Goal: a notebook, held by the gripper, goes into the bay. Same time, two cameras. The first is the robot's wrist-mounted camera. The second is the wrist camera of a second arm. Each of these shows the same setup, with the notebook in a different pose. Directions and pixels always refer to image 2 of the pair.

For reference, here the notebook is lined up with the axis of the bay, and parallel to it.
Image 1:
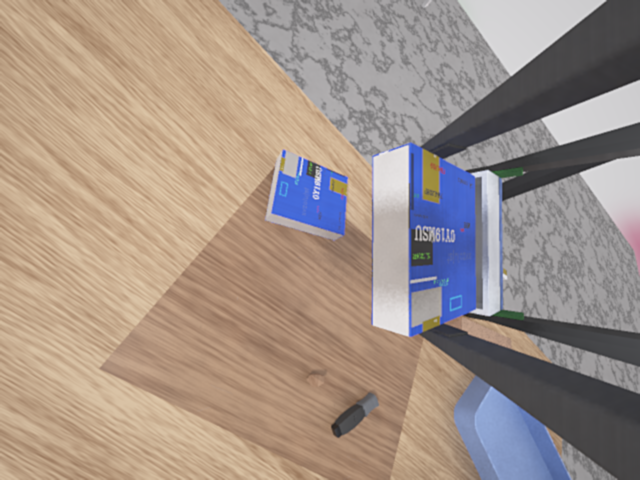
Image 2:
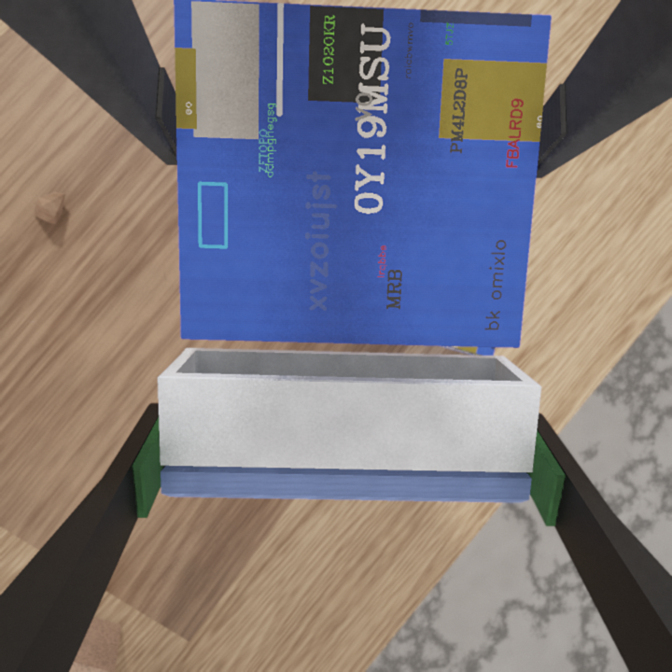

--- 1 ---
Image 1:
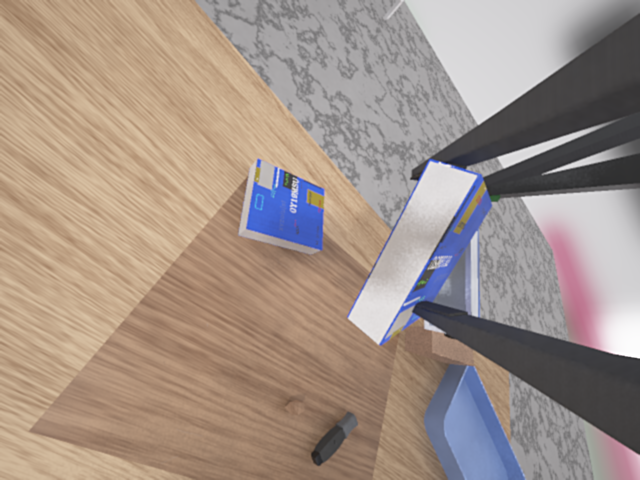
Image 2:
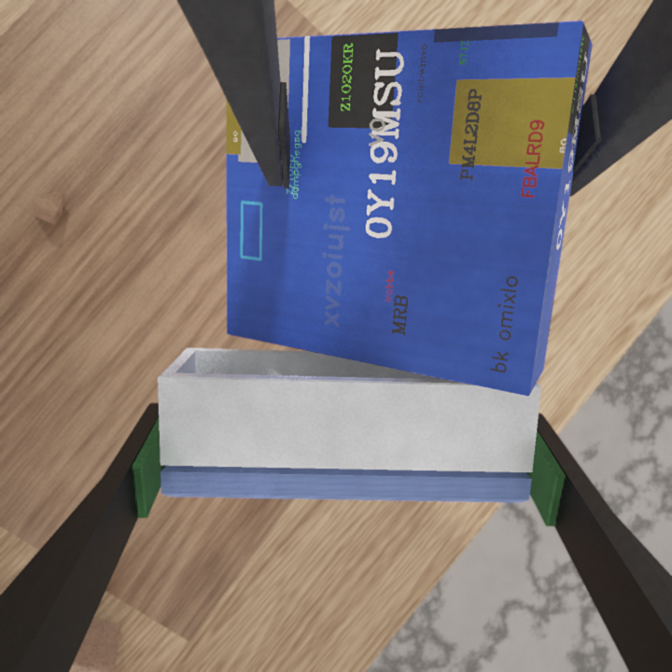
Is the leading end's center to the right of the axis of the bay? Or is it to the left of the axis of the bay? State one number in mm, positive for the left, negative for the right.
-7.5

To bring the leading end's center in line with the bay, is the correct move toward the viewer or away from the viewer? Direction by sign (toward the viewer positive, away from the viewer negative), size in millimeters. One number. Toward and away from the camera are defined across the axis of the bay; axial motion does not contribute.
2.7

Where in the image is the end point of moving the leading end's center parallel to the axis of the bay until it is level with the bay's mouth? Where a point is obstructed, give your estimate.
(375, 363)

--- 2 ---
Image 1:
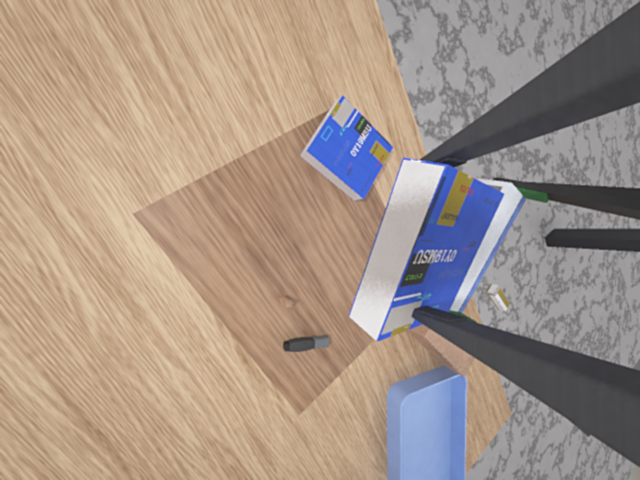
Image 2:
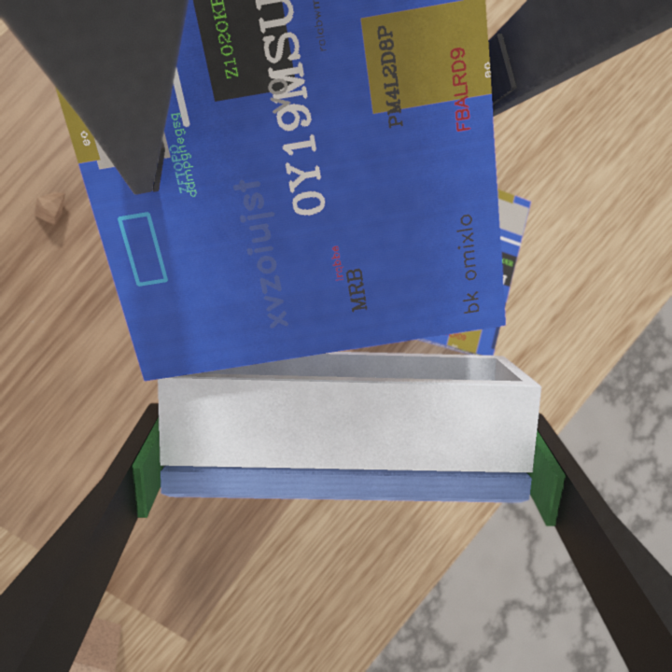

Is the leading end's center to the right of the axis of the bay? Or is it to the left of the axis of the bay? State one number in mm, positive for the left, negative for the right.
7.0

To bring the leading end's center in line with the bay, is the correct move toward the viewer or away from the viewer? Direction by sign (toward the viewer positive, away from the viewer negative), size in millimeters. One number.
-11.7

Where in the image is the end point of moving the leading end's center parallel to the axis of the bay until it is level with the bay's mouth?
(322, 375)

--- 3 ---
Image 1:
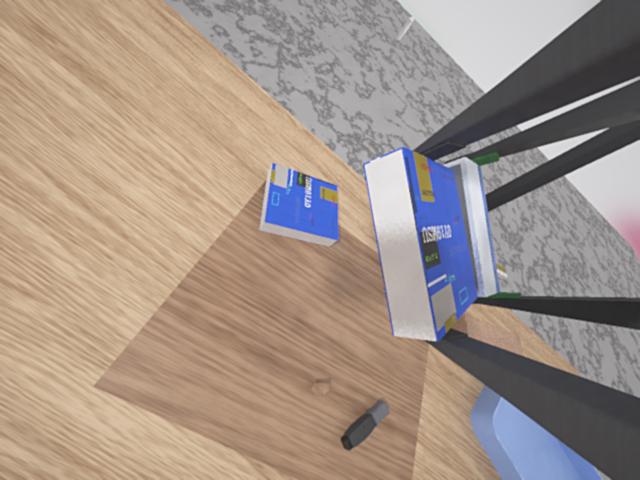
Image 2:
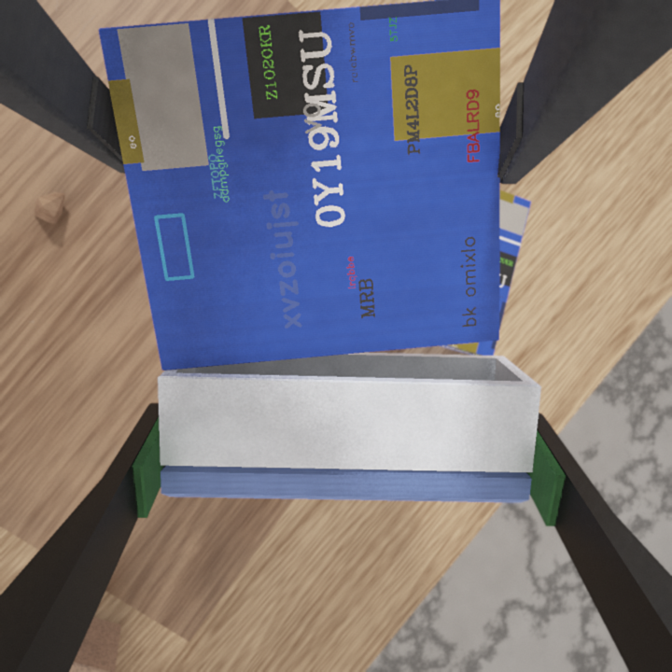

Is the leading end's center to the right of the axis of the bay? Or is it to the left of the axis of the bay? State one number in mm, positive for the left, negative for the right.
5.4

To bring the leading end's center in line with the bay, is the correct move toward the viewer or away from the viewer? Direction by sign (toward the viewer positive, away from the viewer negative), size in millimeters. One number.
-0.4

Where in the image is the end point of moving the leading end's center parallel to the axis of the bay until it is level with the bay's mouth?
(329, 364)

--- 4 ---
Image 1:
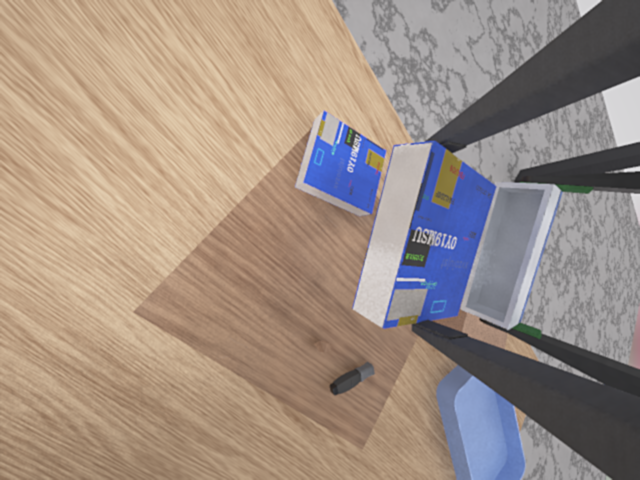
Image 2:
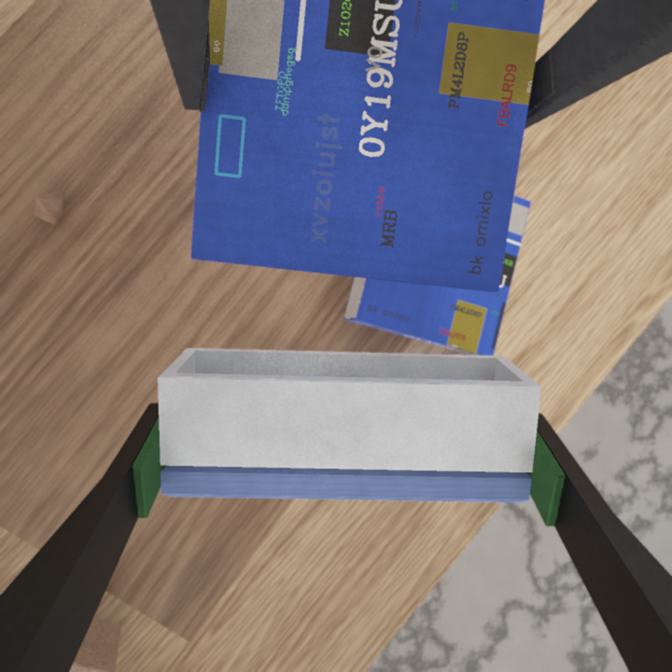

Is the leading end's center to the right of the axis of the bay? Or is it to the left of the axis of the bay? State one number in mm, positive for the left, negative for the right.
2.1

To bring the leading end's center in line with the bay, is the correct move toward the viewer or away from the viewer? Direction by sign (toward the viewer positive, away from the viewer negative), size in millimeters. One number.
17.8

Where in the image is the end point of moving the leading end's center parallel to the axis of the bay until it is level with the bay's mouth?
(342, 349)

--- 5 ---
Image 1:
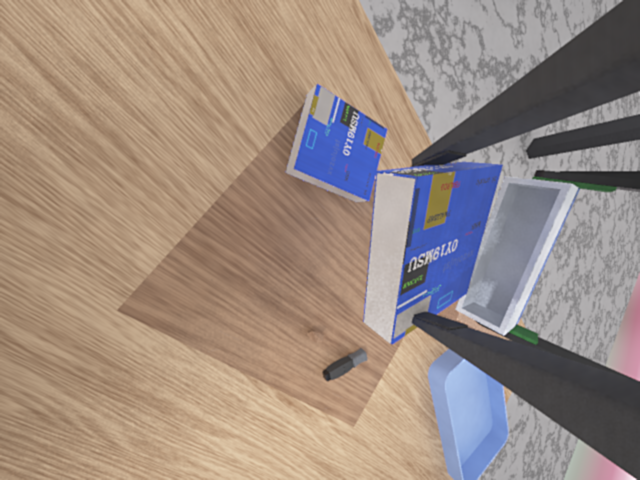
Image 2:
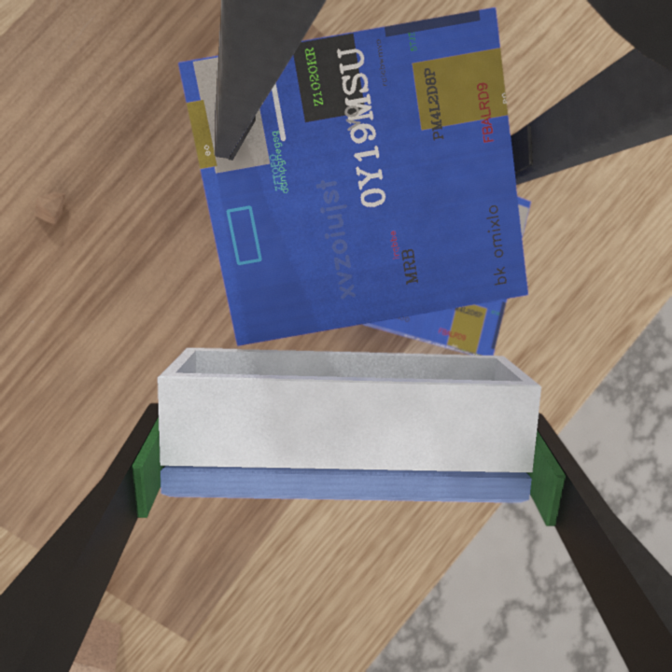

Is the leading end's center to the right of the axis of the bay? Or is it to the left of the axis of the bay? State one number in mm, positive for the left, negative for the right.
-8.4

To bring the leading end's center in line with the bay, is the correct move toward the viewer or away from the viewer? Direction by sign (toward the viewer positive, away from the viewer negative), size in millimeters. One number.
23.7

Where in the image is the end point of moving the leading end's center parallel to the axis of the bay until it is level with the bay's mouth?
(377, 347)
